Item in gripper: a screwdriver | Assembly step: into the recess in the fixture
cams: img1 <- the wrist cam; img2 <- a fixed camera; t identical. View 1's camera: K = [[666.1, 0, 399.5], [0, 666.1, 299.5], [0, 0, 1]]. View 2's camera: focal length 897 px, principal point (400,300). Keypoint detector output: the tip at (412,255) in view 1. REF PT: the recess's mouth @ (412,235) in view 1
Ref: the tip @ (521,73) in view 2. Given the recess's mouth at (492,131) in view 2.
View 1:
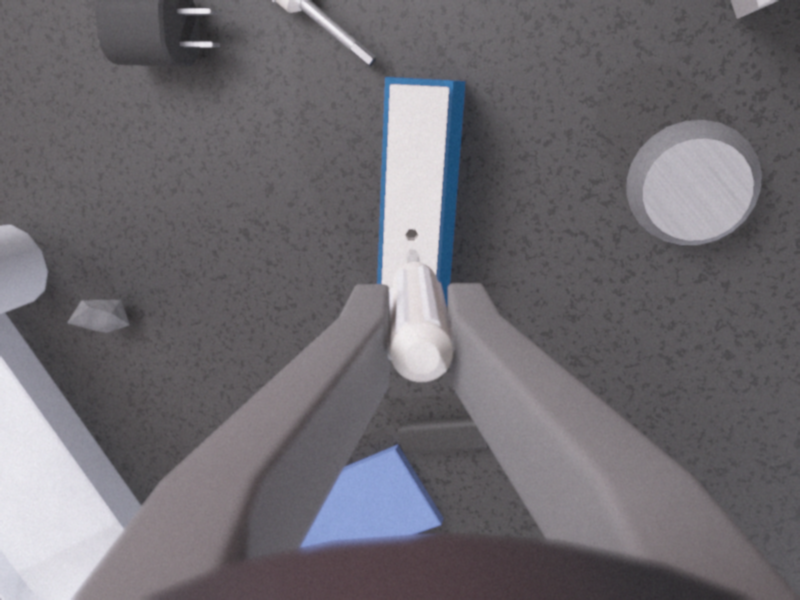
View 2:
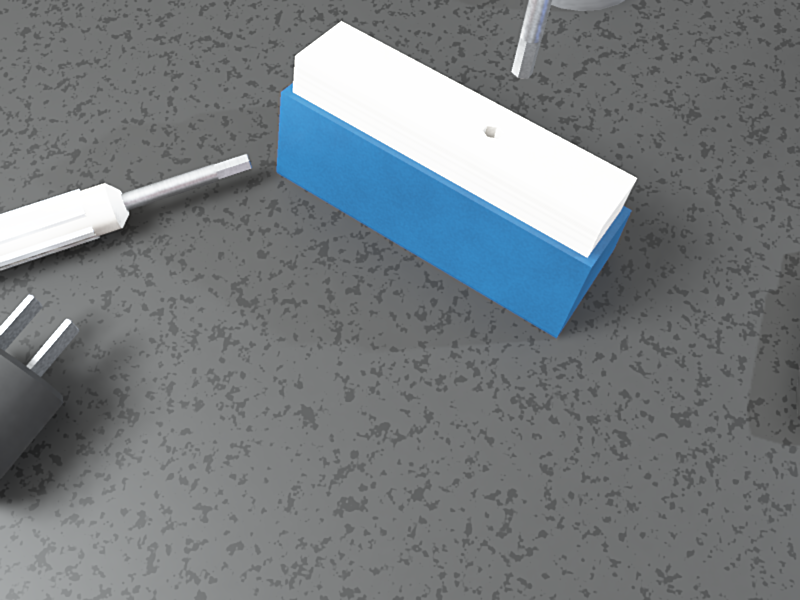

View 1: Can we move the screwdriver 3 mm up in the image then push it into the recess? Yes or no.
No. Swing the screwdriver's rear end 3° down in the image, pivoting on its tip. Turn it 4° clockwise, as seen from its rear end. Then make that move, and slide it straight in.
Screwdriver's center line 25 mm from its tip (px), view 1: (414,271)
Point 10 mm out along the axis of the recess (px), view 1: (412,241)
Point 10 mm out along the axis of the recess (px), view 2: (502,100)
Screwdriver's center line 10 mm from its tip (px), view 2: (531,36)
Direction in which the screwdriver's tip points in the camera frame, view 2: [-0.11, 0.64, 0.76]
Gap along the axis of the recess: 19 mm
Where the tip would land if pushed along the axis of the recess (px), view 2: (502,135)
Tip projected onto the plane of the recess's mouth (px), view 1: (412,242)
